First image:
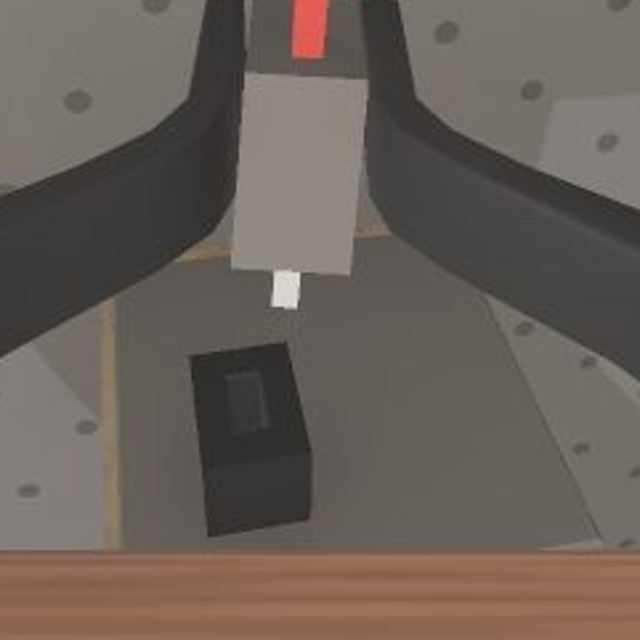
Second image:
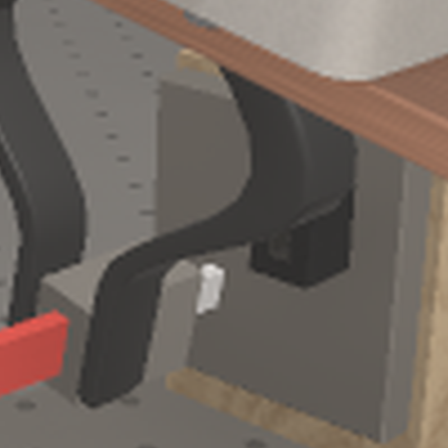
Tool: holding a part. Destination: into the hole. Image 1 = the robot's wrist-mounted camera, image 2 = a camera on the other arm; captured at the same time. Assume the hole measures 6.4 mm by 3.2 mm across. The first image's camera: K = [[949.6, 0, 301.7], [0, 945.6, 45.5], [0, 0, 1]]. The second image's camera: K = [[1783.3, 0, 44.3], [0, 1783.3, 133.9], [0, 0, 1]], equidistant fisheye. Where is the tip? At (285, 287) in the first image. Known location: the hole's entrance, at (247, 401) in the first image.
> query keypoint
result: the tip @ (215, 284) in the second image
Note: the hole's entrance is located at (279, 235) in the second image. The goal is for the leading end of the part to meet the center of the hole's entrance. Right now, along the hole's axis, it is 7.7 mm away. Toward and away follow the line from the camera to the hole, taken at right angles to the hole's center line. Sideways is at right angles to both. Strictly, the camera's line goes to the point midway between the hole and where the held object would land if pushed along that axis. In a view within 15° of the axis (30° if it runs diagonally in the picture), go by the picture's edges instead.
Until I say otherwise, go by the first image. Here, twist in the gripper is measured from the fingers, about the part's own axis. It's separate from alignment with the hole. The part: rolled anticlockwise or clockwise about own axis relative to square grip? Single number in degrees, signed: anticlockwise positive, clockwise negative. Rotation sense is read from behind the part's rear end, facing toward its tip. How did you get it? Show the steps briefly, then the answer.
Across its tip, its midline runs from (272, 287) to (297, 288)
Square in the fingers, that would run from (272, 287) to (297, 288)
So it's rolled about 0°
So: 0

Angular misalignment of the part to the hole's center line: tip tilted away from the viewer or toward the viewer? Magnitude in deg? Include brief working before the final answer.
Tip at (285, 287)
30 mm back along its center line: (307, 23)
If it were straight, that would be at (281, 25)
The difference has a component of 2.0 px away from the viewer
At about 5.85 px/mm, that's 2.0 / 5.85 = 0.3 mm
Its rear end leans asin(0.3 / 30) = 1° that way, so its tip points toward the viewer
So: Toward, 1 degree

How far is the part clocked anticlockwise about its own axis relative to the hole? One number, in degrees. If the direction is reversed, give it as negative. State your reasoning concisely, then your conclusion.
Across its tip, its midline runs from (272, 287) to (297, 288)
Matched to the hole, that would run from (273, 288) to (297, 286)
So it's rolled about 11° clockwise
So: -11

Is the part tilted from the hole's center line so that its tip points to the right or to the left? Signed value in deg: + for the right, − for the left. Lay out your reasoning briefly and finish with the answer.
Tip at (285, 287)
30 mm back along its center line: (307, 23)
If it were straight, that would be at (281, 25)
The difference has a component of 25.9 px to the right
At about 11.98 px/mm, that's 25.9 / 11.98 = 2.2 mm
Its rear end leans asin(2.2 / 30) = 4° that way, so its tip points to the left
So: -4

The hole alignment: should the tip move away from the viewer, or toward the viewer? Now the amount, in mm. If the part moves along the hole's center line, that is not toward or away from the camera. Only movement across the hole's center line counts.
Toward, 7.2 mm

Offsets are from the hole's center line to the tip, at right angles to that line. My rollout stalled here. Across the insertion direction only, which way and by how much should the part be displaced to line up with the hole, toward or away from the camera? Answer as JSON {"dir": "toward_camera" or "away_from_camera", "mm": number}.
{"dir": "toward_camera", "mm": 7.2}

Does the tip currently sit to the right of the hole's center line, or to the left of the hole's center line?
Right

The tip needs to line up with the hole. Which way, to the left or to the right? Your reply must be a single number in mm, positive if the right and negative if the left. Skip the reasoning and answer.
-4.0

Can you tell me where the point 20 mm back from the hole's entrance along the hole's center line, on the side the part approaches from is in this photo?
(240, 246)

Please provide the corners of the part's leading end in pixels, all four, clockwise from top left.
(273, 267), (297, 268), (297, 309), (272, 307)

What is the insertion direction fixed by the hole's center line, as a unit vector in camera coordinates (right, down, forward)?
[0.00, 0.86, 0.51]

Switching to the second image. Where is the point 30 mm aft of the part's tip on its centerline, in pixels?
(52, 344)

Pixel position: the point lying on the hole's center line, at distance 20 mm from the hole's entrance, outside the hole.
(186, 274)

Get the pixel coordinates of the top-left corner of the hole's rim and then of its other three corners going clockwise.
(272, 210), (290, 216), (287, 260), (269, 253)

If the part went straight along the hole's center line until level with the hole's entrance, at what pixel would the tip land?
(249, 269)

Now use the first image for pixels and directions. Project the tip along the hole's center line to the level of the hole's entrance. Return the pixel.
(285, 342)
